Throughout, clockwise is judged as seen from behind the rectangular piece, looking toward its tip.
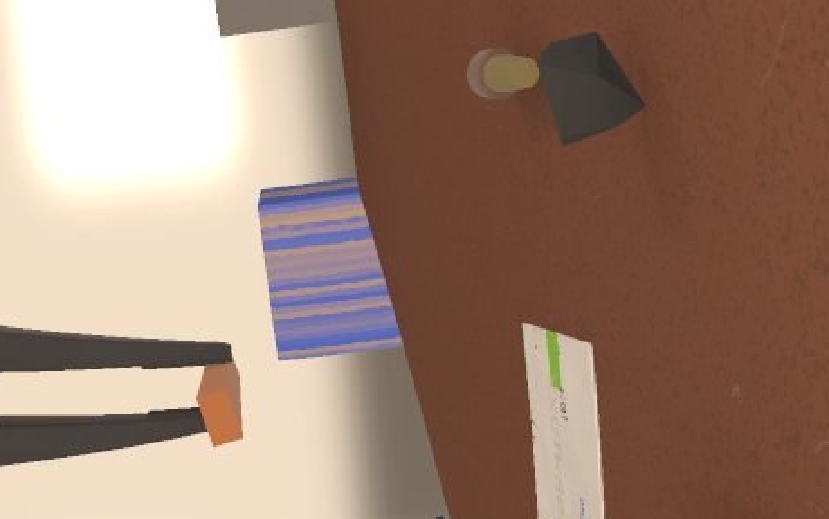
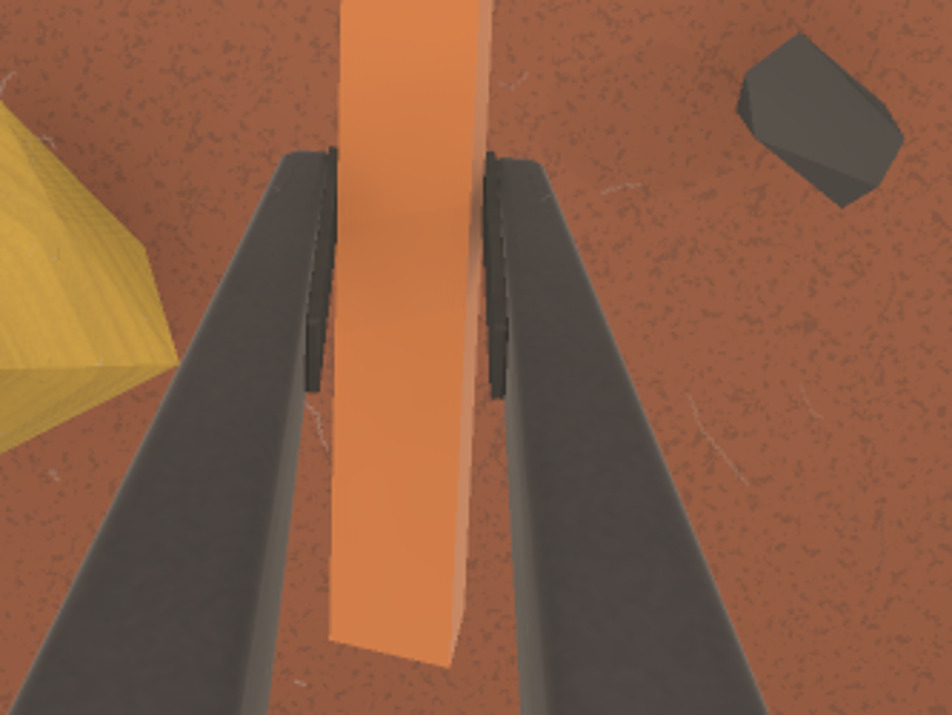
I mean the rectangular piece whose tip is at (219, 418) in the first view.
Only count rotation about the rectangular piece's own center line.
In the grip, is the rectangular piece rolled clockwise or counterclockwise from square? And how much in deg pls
13° clockwise
